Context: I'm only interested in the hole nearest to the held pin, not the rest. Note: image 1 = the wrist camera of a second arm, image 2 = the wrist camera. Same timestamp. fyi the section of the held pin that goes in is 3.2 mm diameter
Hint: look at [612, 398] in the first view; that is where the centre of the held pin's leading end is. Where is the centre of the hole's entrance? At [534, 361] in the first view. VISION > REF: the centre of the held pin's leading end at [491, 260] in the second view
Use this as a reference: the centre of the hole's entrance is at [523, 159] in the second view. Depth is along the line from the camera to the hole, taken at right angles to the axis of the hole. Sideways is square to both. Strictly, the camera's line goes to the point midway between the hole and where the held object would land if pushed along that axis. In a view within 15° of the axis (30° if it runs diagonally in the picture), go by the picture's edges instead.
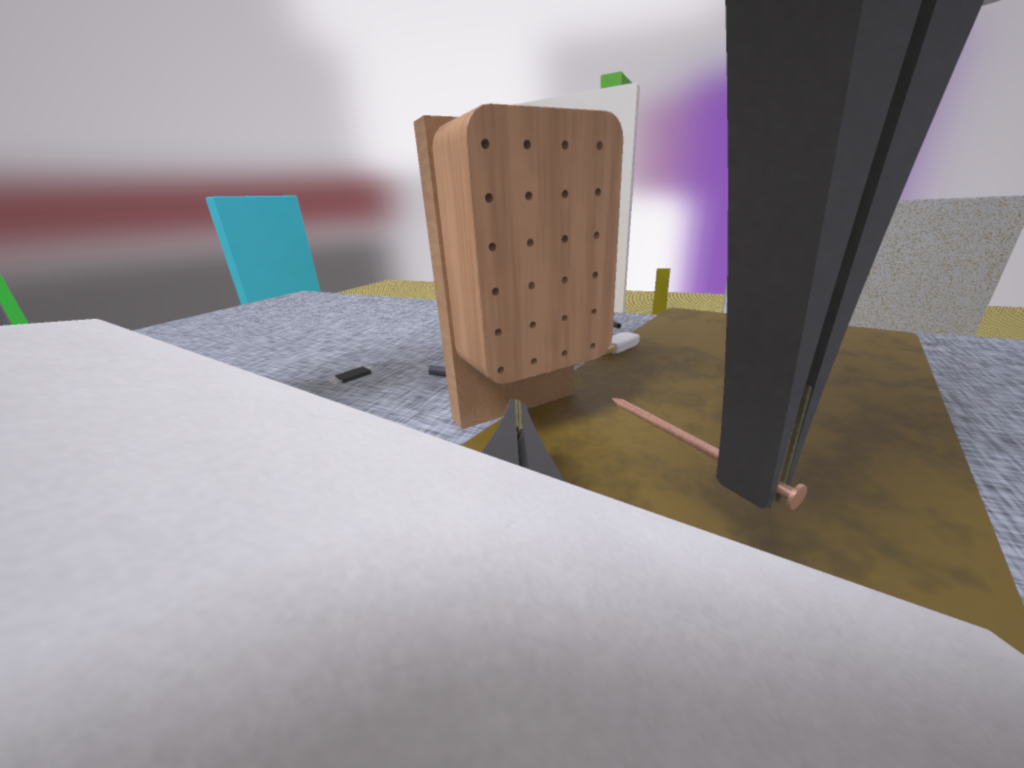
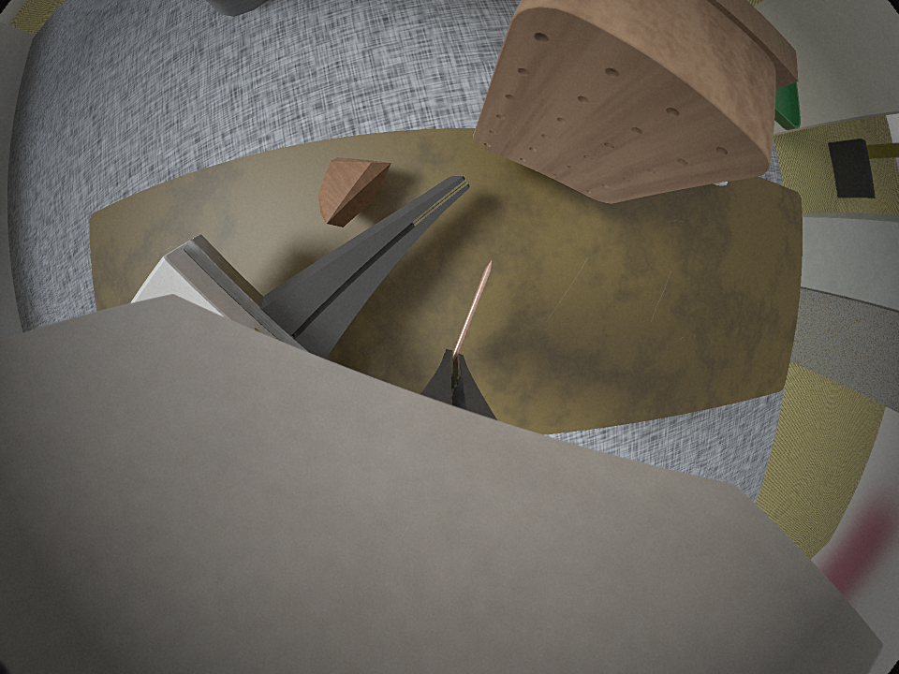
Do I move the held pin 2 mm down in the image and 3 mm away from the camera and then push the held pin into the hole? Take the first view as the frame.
Not yet. That move goes the wrong way. Shift the held pin 2 mm down in the image and 3 mm towards the camera. Then slide it straight in.
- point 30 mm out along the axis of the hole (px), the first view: [570, 381]
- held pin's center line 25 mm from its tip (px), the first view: [662, 425]
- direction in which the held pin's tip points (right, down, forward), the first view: [-0.49, -0.34, 0.80]
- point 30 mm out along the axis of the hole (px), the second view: [501, 214]
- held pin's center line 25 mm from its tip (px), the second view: [472, 308]
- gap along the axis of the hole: 52 mm
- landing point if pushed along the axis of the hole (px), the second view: [529, 162]
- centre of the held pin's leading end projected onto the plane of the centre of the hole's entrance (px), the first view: [539, 359]
